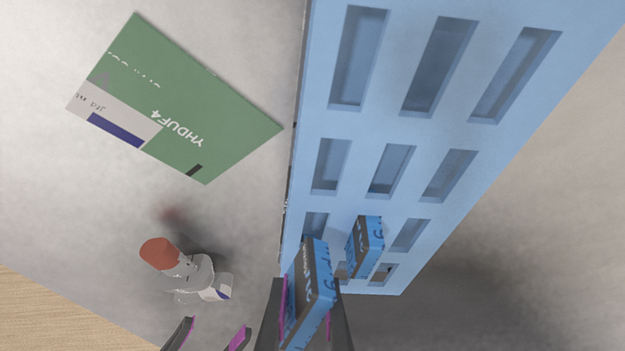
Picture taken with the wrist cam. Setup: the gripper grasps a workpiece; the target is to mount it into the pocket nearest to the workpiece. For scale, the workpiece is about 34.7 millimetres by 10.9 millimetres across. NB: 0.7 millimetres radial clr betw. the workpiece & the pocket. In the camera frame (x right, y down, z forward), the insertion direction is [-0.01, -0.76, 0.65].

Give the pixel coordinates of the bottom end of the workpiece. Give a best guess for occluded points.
(302, 264)

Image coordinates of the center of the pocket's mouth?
(313, 231)

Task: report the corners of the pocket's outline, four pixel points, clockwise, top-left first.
(306, 211), (331, 213), (320, 248), (299, 247)

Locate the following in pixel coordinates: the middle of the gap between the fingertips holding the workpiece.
(306, 282)

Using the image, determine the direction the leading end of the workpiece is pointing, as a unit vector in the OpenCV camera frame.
[-0.06, -0.48, 0.87]

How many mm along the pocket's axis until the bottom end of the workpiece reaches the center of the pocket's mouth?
19 mm

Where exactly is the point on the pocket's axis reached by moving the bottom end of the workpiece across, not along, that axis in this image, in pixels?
(314, 264)

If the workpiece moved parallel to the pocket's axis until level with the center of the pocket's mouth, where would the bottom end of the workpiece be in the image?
(302, 231)

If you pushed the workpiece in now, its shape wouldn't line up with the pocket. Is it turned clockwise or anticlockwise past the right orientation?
It's turned clockwise past it.

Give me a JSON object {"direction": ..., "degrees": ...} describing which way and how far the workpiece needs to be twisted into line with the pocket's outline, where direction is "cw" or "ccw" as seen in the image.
{"direction": "ccw", "degrees": 18}

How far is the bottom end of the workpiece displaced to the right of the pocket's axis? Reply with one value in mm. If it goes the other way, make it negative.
-6

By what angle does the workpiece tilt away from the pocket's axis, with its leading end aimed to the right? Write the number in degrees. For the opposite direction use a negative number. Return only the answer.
-3

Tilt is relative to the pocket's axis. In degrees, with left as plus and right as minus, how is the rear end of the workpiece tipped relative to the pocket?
-3°

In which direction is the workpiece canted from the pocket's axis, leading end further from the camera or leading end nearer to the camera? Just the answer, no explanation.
Further

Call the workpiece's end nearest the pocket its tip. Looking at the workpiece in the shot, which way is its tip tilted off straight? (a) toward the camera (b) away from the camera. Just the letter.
b

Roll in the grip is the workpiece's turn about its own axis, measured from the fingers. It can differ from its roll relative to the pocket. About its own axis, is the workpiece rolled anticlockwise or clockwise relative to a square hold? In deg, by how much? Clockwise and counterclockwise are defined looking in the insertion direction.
Clockwise, 25°
